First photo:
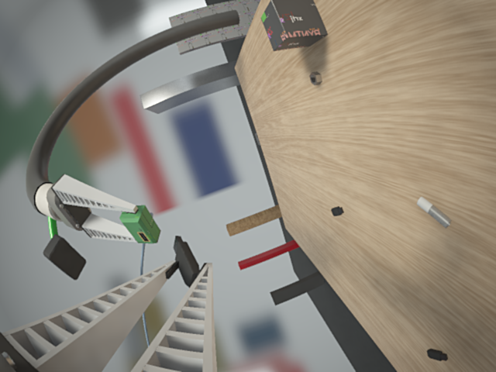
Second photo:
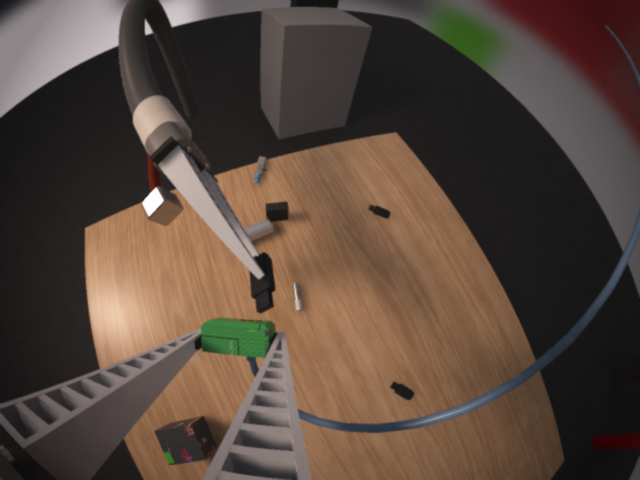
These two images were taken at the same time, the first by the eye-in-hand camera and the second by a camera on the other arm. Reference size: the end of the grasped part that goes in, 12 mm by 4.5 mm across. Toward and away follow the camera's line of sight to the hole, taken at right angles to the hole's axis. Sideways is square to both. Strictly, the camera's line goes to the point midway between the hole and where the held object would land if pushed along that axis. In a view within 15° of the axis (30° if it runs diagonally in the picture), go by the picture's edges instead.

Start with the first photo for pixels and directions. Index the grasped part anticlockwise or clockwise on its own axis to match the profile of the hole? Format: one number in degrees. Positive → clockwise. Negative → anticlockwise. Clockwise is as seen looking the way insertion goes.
-31

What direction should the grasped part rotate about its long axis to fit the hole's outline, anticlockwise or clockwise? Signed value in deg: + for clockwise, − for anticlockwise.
-31

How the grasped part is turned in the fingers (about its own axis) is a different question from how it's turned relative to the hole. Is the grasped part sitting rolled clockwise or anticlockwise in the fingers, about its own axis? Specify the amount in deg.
clockwise, 22°

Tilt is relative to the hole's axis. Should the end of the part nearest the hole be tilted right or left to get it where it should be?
right

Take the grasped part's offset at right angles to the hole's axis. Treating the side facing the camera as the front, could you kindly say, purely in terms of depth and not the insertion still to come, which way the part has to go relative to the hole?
Toward the back

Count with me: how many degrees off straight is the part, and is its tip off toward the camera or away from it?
29 degrees, away from the camera.

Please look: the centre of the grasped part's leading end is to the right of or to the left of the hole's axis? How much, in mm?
right, 27.5 mm

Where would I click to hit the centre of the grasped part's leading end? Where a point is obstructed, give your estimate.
(176, 241)

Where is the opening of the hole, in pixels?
(143, 237)

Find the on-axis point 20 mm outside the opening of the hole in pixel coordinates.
(137, 257)

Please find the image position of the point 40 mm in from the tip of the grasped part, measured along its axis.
(192, 276)

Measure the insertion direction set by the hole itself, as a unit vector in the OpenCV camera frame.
[-0.03, -0.65, 0.76]

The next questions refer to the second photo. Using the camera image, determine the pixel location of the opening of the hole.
(250, 320)

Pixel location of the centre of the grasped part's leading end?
(265, 309)

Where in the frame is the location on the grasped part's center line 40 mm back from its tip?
(260, 262)

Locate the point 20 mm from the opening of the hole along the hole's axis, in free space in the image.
(251, 283)

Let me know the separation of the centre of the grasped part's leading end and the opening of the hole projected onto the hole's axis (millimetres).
3.7 mm

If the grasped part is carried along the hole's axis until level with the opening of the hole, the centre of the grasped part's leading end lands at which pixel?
(265, 315)

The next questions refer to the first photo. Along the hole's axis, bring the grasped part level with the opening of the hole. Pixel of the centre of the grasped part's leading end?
(177, 238)
